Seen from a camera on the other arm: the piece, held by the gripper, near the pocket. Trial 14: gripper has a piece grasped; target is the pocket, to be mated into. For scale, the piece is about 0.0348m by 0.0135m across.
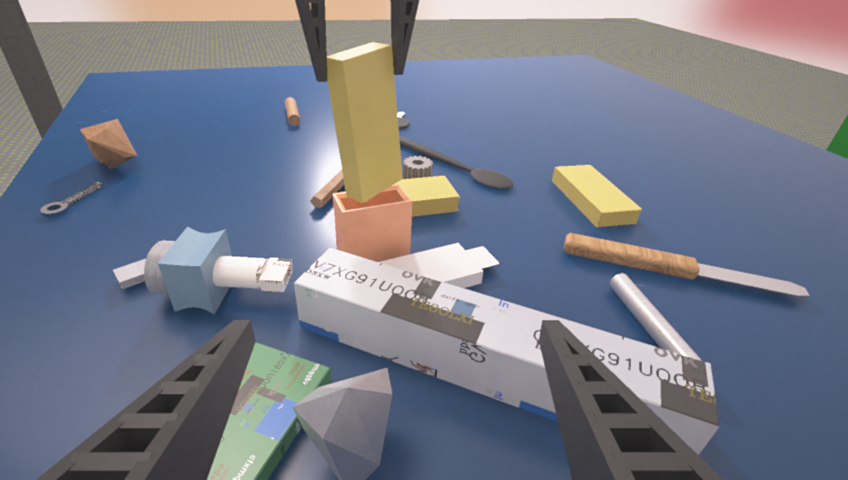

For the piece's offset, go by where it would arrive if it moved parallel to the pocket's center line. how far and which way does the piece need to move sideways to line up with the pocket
2 mm left
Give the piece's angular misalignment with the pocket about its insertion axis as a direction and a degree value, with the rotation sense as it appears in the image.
anticlockwise 28 deg
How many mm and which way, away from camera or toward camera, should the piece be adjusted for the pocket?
6 mm away from the camera.
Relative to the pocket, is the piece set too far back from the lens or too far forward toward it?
Too far forward toward the lens, 6 mm.
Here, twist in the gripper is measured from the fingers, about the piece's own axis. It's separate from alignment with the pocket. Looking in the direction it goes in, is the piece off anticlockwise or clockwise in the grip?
anticlockwise
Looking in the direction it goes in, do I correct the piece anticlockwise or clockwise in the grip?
clockwise
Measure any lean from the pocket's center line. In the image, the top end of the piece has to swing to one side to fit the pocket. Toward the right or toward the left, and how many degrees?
Toward the right, 6°
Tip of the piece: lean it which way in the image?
Left
